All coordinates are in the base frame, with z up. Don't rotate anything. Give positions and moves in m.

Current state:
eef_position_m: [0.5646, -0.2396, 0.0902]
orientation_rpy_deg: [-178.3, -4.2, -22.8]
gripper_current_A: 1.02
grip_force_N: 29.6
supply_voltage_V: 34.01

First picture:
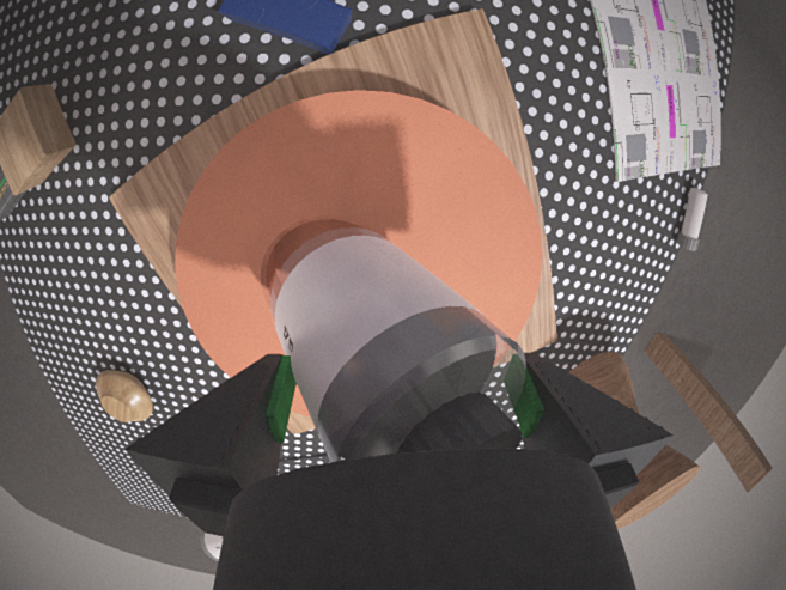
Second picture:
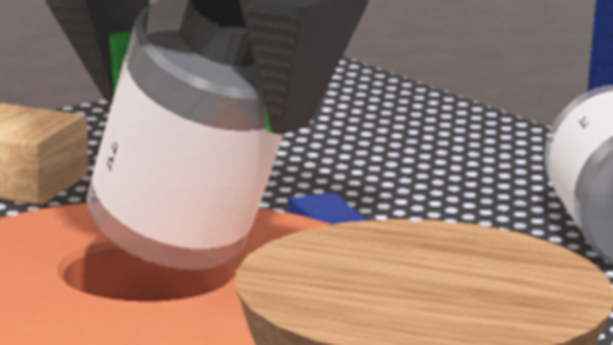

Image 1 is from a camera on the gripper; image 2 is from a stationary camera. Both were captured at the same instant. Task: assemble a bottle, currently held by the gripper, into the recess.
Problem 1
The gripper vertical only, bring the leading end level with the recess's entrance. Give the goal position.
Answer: [0.5646, -0.2396, 0.0732]
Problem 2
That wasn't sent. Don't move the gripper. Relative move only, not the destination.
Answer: [0.0000, 0.0000, 0.0000]
